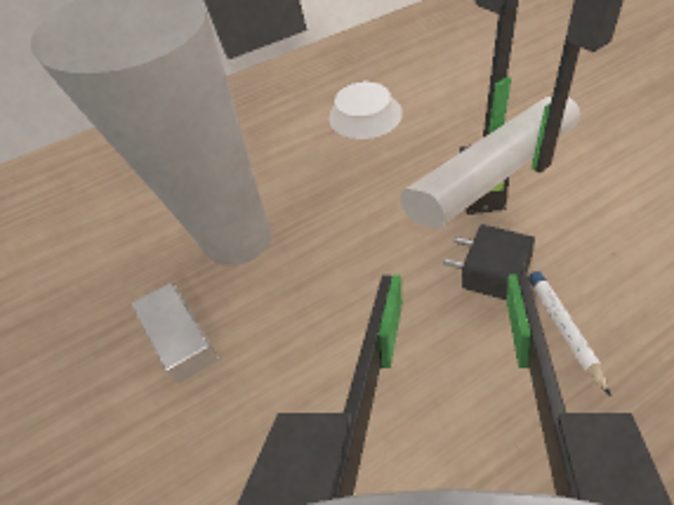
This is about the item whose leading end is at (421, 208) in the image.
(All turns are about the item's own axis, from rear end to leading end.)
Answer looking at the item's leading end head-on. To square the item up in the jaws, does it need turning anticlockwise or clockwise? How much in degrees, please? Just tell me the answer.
20 degrees clockwise

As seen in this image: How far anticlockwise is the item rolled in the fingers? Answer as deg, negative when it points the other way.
20

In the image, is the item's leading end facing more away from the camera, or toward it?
Toward
